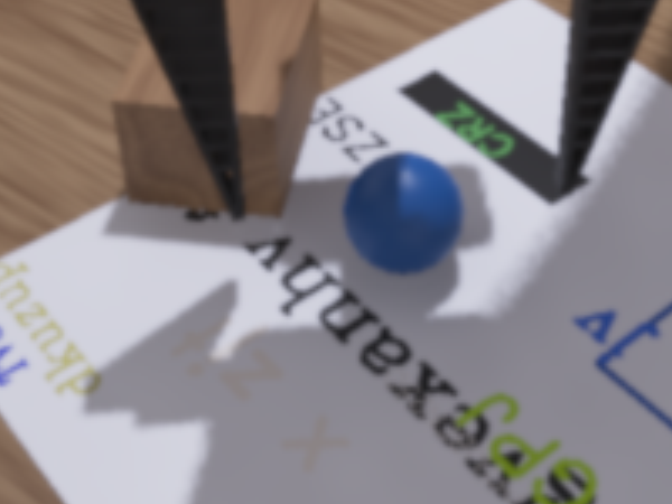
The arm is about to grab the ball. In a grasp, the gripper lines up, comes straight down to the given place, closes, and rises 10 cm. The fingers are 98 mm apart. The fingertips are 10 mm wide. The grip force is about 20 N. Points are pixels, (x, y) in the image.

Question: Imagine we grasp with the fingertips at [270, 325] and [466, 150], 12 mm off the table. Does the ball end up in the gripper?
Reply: Yes
